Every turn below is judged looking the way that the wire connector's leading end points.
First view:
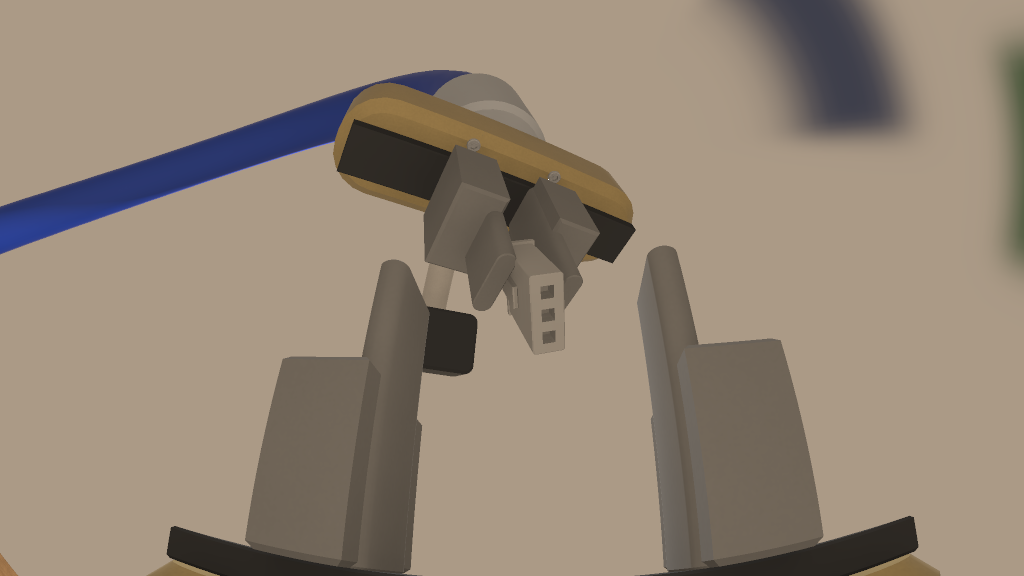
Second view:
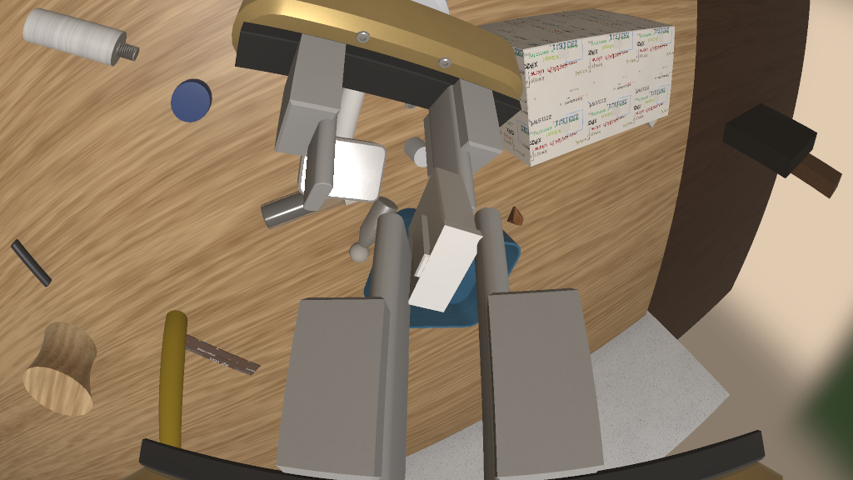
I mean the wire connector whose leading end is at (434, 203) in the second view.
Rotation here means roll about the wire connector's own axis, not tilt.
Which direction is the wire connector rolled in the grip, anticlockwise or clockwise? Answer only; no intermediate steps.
Clockwise
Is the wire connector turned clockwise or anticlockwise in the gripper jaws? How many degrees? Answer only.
25.9° clockwise
